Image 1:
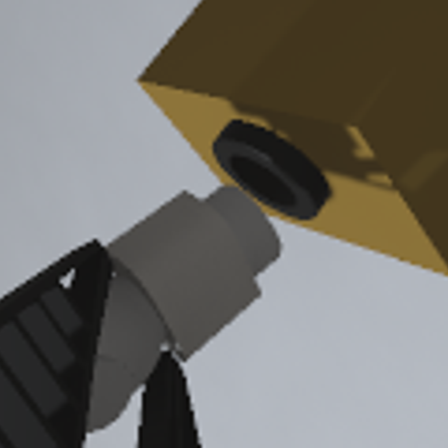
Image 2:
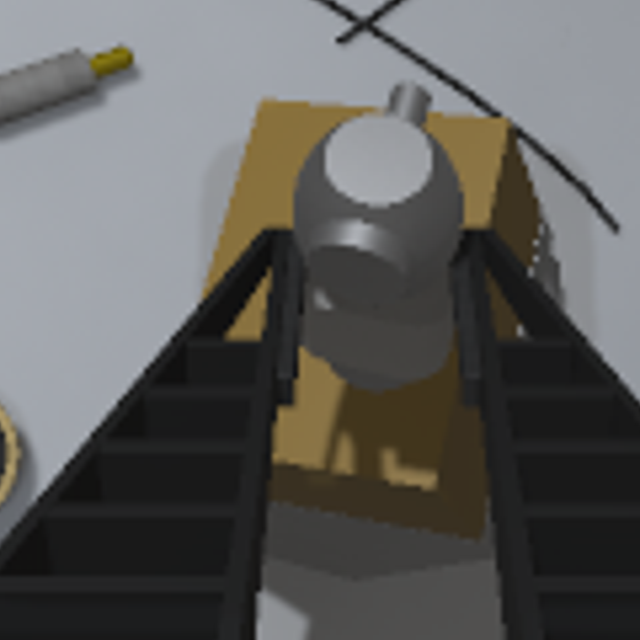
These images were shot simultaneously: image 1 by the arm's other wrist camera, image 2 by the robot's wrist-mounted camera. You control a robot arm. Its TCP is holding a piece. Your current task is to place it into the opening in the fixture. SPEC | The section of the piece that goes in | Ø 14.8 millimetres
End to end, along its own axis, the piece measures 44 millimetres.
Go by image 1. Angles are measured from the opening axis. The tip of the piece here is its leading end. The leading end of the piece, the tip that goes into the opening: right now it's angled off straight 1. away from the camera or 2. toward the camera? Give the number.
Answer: 1

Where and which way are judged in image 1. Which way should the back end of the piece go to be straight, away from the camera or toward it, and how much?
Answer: Away from the camera, 2.7 degrees.

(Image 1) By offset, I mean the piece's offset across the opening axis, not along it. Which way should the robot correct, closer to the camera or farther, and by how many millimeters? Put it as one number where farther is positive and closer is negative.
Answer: +17.5 mm

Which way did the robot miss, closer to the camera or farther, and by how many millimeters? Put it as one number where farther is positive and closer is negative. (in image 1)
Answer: -17.5 mm

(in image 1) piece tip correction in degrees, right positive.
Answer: -15.4

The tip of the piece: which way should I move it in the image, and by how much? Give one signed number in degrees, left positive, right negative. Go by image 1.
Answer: 15.4°
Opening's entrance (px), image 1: (262, 181)
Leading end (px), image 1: (251, 220)
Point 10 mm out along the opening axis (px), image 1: (231, 224)
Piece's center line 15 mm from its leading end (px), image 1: (179, 276)
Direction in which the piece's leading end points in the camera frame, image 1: [0.76, -0.56, 0.33]
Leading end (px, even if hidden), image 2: (377, 340)
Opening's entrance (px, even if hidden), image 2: (354, 264)
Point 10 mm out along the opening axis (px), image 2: (335, 237)
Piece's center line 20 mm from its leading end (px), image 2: (377, 267)
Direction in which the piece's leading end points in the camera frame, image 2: [0.00, 0.58, 0.82]
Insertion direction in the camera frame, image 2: [0.26, 0.48, 0.84]
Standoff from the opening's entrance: 12.1 mm
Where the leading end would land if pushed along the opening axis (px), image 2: (399, 369)
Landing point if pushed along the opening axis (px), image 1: (293, 162)
